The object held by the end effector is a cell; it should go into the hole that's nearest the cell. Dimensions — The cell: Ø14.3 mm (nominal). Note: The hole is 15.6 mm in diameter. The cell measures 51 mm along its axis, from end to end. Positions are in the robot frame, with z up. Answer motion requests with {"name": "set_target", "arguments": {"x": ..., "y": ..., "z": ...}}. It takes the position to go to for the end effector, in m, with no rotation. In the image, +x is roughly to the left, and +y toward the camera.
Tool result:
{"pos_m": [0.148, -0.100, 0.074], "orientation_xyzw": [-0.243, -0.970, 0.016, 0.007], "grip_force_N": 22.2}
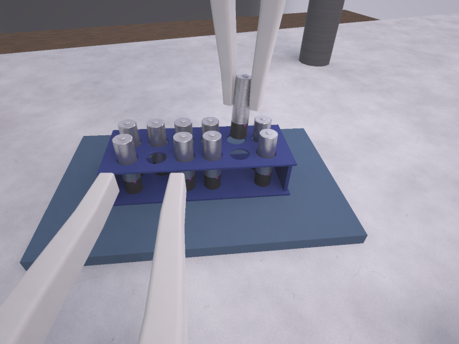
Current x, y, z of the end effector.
[0.148, -0.100, 0.074]
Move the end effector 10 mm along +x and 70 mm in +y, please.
{"name": "set_target", "arguments": {"x": 0.158, "y": -0.030, "z": 0.074}}
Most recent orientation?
[-0.243, -0.970, 0.016, 0.007]
